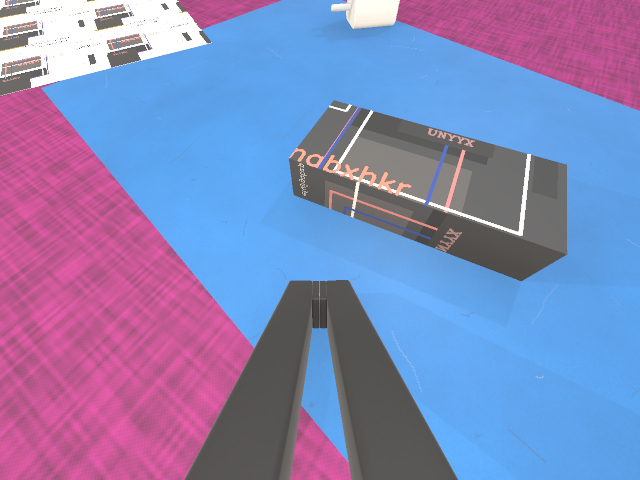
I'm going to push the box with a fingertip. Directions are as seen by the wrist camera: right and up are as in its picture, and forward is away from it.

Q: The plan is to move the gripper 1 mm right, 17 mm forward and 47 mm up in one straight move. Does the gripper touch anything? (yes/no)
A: yes
